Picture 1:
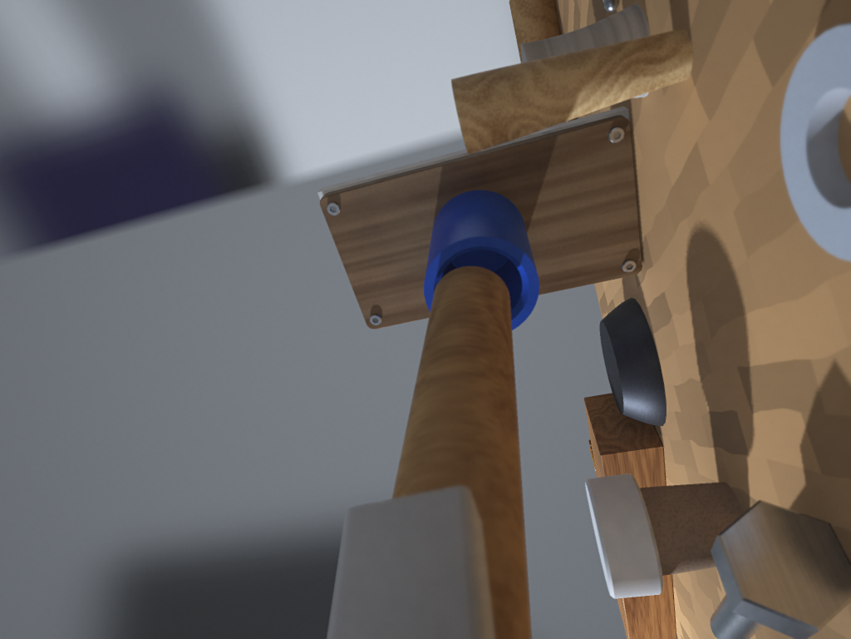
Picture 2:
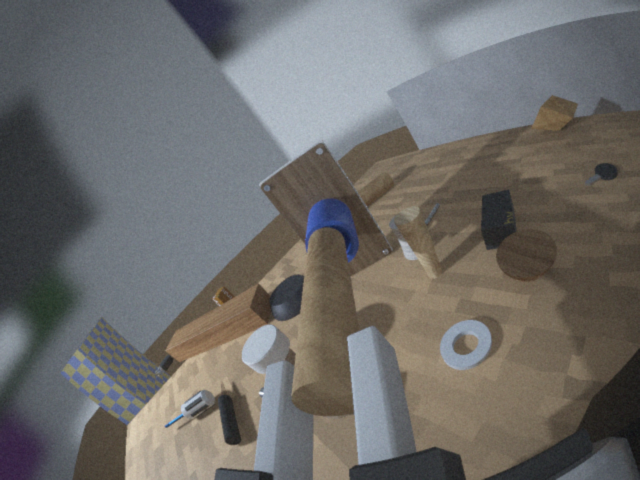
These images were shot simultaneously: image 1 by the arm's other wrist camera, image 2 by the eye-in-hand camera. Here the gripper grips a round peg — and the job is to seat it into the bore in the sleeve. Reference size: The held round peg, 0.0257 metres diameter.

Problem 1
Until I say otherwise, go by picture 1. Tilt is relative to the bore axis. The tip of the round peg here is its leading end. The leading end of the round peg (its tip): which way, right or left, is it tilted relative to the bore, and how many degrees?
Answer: Right, 2.2°
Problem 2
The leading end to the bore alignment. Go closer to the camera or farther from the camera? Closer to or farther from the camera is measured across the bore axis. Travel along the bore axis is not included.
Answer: Closer
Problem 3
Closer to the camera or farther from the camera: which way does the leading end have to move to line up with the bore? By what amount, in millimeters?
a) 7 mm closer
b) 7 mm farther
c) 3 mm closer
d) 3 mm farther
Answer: c
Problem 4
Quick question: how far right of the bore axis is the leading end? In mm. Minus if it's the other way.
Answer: -3
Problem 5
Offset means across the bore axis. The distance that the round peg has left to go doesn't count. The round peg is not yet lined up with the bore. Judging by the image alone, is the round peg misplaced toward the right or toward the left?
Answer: Toward the left
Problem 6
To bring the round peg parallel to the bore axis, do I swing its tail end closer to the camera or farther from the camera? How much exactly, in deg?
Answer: 0.6° farther
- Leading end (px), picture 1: (471, 300)
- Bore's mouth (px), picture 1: (480, 290)
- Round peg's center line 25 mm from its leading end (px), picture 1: (468, 340)
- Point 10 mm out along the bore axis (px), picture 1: (481, 304)
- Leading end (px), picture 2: (326, 244)
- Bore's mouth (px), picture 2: (332, 245)
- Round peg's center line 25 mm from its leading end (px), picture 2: (327, 261)
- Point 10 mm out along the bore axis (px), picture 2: (332, 252)
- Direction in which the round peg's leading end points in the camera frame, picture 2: [0.01, -0.42, 0.91]
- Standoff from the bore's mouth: 2 mm
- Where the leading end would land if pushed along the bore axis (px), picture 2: (326, 243)
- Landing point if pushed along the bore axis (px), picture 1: (471, 298)
